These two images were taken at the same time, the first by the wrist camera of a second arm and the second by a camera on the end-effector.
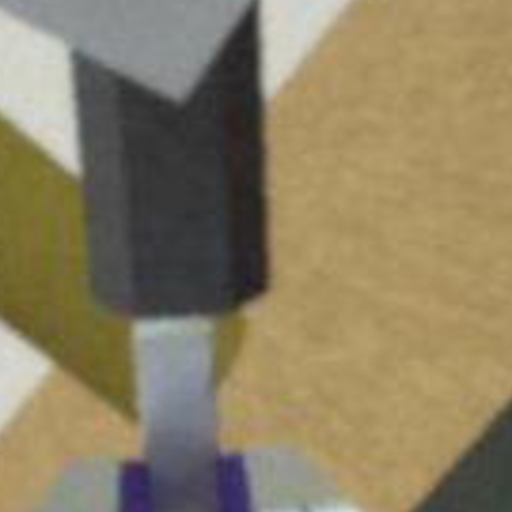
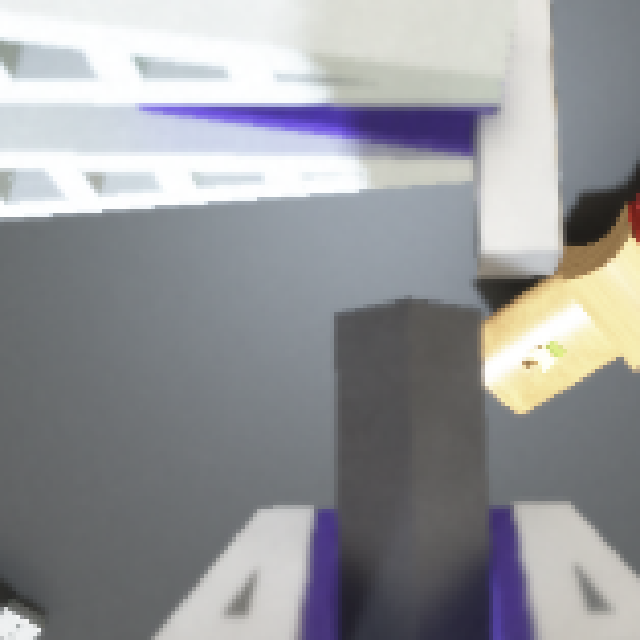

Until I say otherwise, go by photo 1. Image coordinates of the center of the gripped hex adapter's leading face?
(181, 300)

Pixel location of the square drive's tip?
(172, 324)

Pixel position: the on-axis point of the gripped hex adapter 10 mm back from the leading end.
(172, 163)

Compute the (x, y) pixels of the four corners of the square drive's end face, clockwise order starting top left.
(134, 317), (209, 311), (213, 331), (133, 336)

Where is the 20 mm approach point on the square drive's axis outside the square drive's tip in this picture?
(155, 73)

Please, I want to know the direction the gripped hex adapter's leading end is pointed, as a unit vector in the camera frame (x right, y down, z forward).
[0.09, 0.94, 0.32]

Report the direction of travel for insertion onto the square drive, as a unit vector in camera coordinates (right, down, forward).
[0.09, 0.94, 0.32]

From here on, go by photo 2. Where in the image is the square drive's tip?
(518, 264)

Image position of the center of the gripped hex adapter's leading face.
(408, 320)

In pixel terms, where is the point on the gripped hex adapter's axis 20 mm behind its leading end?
(414, 572)

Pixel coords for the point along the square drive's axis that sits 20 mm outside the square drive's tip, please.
(528, 516)

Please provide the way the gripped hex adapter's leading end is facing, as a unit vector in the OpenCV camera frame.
[-0.01, -0.99, 0.16]

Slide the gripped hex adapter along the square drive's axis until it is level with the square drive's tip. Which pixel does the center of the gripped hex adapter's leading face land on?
(407, 271)

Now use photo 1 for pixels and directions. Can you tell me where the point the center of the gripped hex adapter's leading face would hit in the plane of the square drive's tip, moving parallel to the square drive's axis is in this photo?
(184, 353)

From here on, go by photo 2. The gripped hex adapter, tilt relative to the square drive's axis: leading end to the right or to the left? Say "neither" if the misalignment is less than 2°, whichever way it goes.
neither
